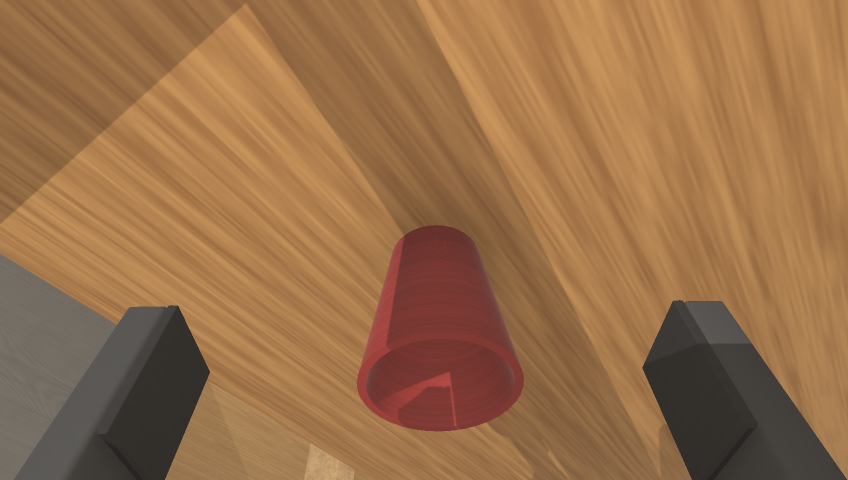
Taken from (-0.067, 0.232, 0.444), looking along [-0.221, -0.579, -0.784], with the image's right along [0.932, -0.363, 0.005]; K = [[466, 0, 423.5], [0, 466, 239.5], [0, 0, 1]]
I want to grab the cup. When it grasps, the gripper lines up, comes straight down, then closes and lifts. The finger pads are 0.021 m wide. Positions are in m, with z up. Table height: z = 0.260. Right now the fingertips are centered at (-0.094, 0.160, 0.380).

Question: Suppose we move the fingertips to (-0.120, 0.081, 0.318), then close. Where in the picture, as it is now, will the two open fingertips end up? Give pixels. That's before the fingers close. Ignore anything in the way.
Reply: (321, 353) and (548, 351)

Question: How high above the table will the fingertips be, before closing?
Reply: 0.058 m

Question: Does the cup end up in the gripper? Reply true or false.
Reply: true
